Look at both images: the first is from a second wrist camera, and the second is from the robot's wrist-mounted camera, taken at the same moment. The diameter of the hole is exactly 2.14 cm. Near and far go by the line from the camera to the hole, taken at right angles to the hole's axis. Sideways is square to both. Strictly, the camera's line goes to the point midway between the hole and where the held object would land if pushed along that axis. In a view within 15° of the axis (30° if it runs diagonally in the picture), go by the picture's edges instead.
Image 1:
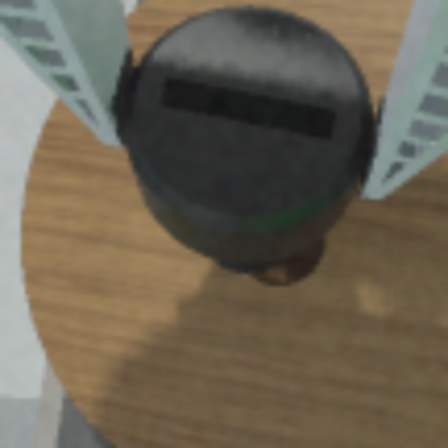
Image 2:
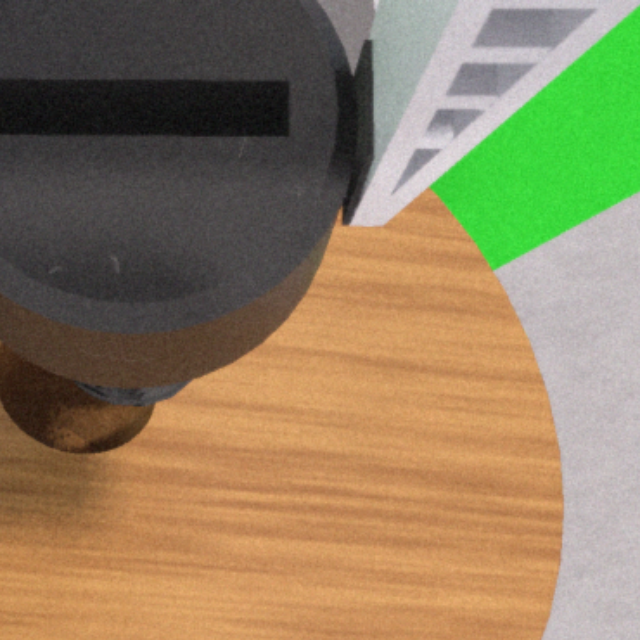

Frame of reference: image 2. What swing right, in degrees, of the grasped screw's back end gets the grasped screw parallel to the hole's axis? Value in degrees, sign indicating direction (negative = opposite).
7
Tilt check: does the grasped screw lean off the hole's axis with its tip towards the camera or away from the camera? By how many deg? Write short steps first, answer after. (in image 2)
Tip at (130, 330)
50 mm back along its center line: (132, 167)
If it were straight, that would be at (258, 56)
The difference has a component of 130.8 px towards the camera
At about 8.31 px/mm, that's 130.8 / 8.31 = 15.7 mm
Its back end leans asin(15.7 / 50) = 18° that way, so its tip points away from the camera
So: 18° away
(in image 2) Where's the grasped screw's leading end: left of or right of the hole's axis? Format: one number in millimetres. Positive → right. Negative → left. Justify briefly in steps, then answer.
Tip at (130, 330), hole at (76, 379)
Gap along the axis ≈ 13.0 mm
Pushed straight in, it lands at (106, 382)
Its miss has a component of 28.9 px right
Scale that way ≈ 7.83 px/mm
Offset = 28.9 / 7.83 = 3.7 mm
So: 3.7
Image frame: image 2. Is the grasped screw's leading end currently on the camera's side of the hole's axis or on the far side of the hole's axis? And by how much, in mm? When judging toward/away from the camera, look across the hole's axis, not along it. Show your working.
Image 2: tip at (130, 330), hole at (76, 379)
Image 1: tip at (246, 231), hole at (279, 239)
Let g be the gap along the axis, d the offset away from image 2's camera, and s the offset to the right in image 2
s ≈ 3.7 mm
In image 2 it looks 8.1 mm out along the axis: 0.53 g + 0.85 d - 0.01 s = 8.1
In image 1 it looks 0.7 mm across the axis (down is positive): 0.98 d - 0.21 s = 0.7
Solving: g = 12.9 mm, d = 1.5 mm
So: 1.5 mm to the far side
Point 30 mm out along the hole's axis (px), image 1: (241, 225)
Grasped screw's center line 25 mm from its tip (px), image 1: (247, 191)
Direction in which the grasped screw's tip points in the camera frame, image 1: [0.02, 0.18, 0.98]
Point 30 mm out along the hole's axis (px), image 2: (132, 248)
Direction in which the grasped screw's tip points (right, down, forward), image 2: [0.02, 0.18, 0.98]
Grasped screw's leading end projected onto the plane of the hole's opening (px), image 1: (262, 236)
